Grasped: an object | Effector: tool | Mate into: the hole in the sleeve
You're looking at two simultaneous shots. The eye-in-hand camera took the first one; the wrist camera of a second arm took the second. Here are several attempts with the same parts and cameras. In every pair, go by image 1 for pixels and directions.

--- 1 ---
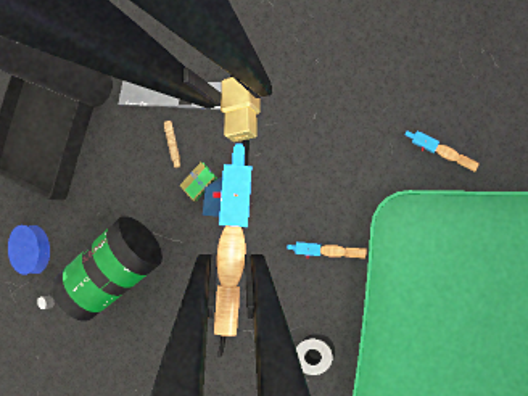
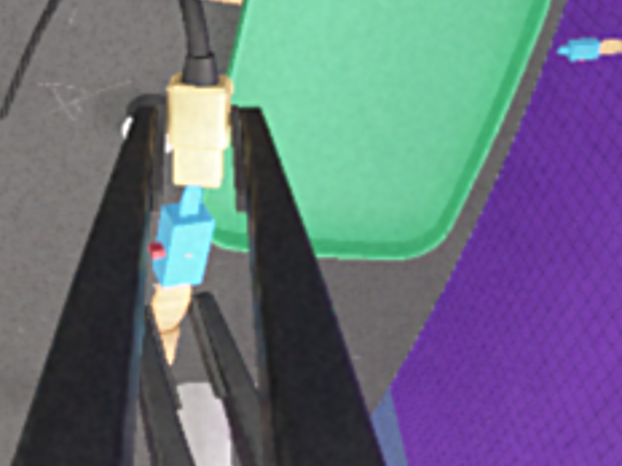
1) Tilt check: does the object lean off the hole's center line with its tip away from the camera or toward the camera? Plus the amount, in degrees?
toward, 10 degrees

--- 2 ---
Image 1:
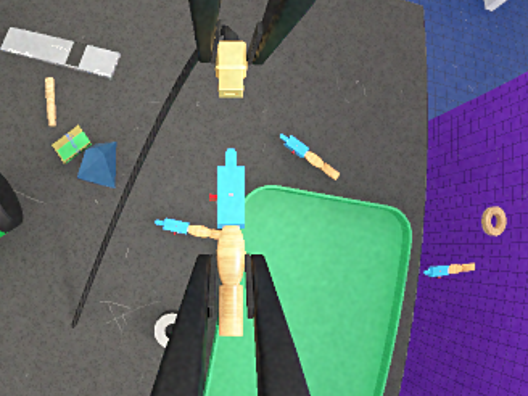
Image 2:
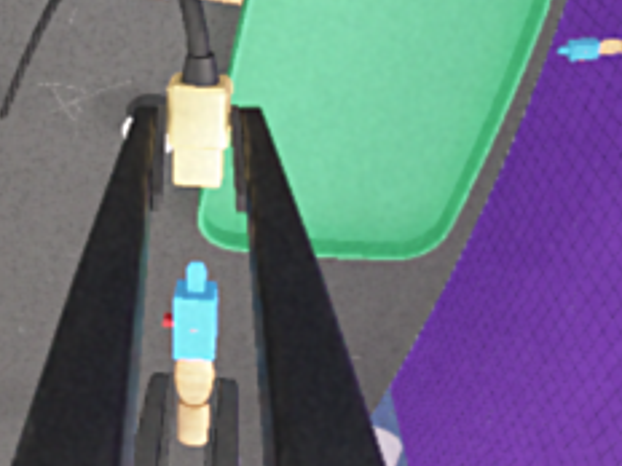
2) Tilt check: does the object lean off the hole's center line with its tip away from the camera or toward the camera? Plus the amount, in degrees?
0 degrees

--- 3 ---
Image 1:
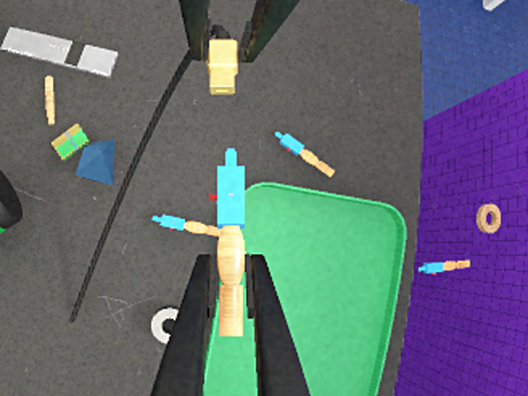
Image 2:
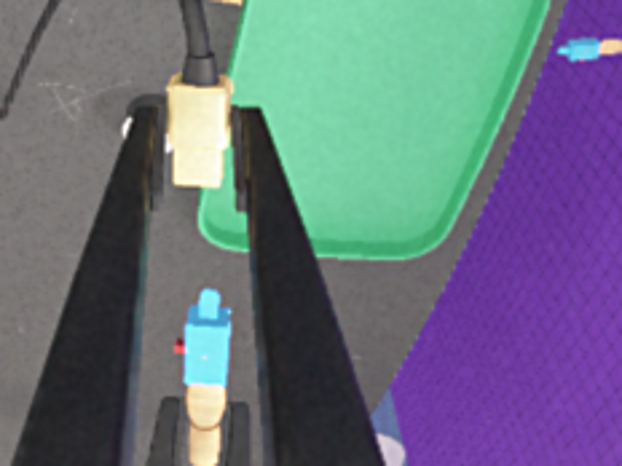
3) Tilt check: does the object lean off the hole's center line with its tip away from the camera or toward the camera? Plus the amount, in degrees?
0 degrees

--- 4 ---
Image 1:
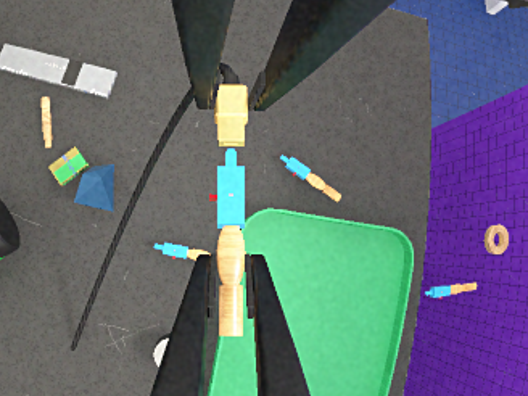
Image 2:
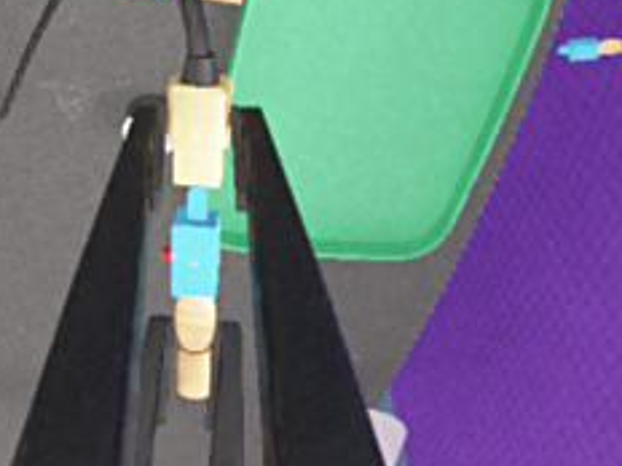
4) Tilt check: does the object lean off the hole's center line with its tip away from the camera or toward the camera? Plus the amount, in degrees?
0 degrees

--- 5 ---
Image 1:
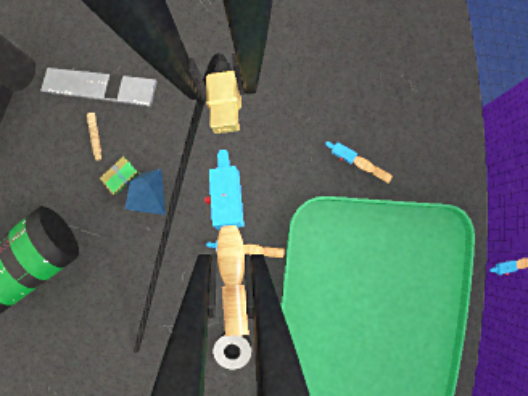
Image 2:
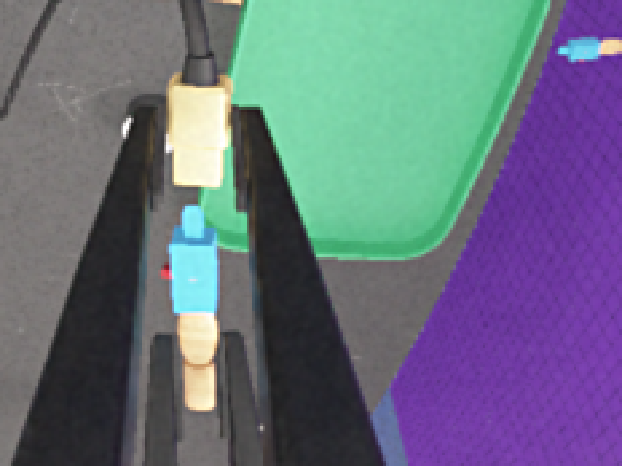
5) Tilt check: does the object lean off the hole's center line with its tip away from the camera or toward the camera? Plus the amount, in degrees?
away, 1 degree

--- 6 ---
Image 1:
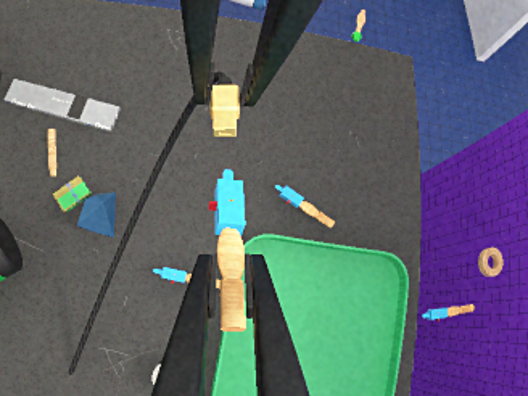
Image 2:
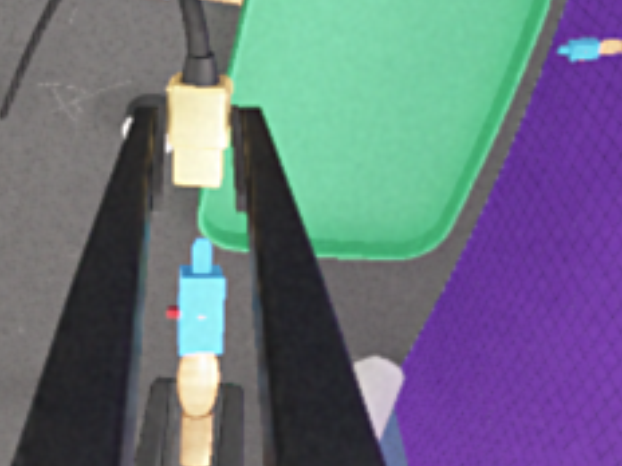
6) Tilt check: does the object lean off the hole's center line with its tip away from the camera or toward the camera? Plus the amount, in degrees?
away, 14 degrees
